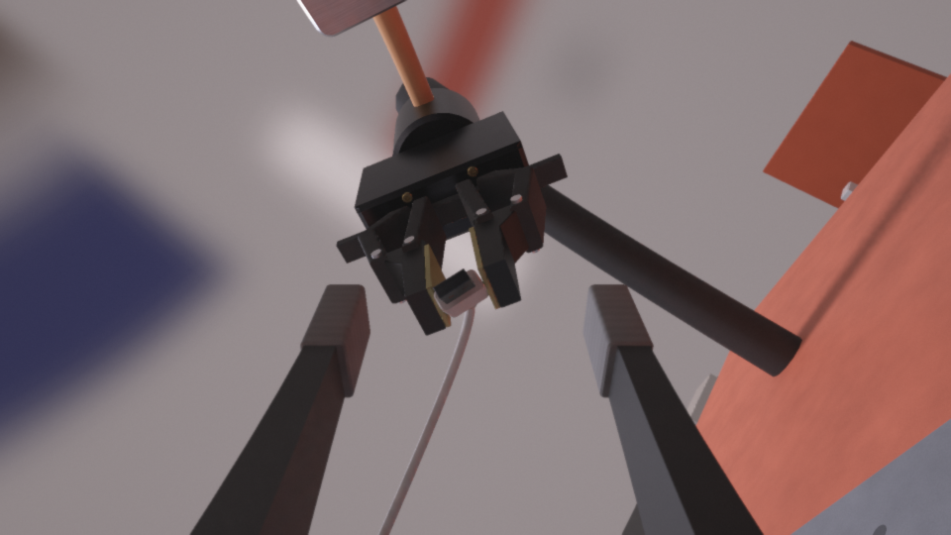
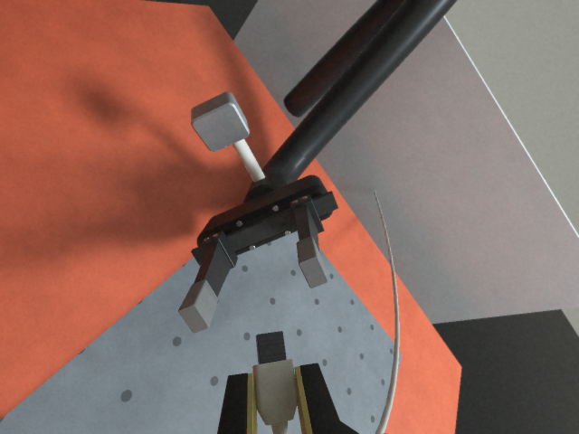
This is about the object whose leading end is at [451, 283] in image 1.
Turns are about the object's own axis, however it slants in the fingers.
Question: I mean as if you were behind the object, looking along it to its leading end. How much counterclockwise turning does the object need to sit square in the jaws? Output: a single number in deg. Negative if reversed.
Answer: 12
